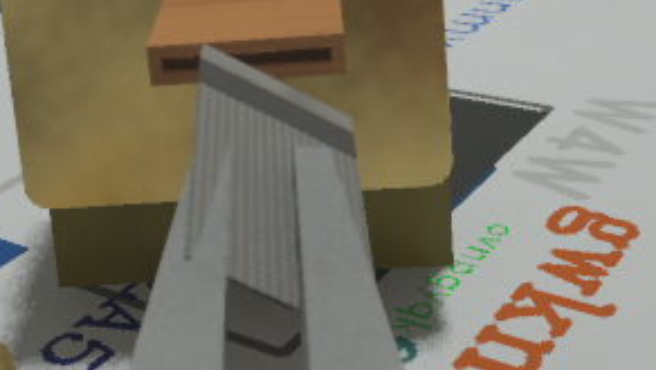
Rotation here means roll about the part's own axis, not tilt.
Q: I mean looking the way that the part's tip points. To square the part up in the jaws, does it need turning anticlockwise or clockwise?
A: Anticlockwise
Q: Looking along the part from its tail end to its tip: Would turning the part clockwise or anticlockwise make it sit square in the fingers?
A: Anticlockwise
